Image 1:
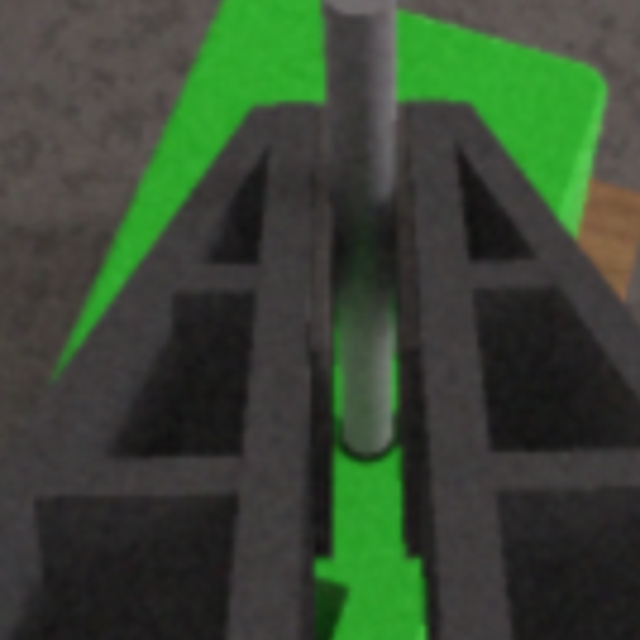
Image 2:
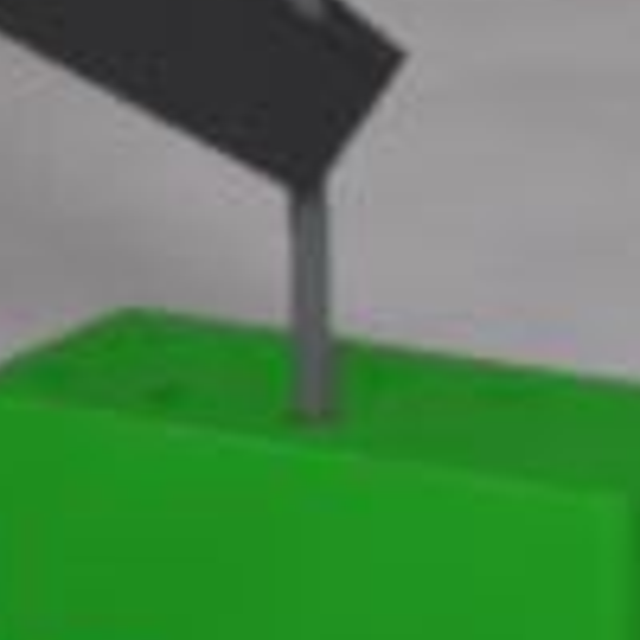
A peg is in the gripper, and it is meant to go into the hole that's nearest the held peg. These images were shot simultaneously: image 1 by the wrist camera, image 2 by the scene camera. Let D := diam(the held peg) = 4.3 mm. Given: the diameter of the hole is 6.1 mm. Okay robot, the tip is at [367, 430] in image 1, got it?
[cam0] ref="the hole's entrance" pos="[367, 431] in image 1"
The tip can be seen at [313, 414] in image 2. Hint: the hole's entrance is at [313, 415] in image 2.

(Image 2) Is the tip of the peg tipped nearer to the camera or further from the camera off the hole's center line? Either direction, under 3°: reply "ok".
ok

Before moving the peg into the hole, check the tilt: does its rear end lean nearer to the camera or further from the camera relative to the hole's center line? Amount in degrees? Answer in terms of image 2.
0°

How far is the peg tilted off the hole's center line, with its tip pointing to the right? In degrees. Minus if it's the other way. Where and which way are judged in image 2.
0

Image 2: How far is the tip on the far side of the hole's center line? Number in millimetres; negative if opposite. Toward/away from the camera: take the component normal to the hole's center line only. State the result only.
0
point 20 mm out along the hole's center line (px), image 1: [365, 340]
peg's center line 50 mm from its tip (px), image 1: [361, 154]
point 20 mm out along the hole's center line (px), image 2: [309, 241]
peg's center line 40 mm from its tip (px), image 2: [305, 63]
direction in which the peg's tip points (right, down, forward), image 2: [0.04, 0.98, 0.19]
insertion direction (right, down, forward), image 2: [0.03, 0.98, 0.20]
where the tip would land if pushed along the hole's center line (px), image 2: [313, 415]
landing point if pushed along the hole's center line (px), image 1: [367, 431]

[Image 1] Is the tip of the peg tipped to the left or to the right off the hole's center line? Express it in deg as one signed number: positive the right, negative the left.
0
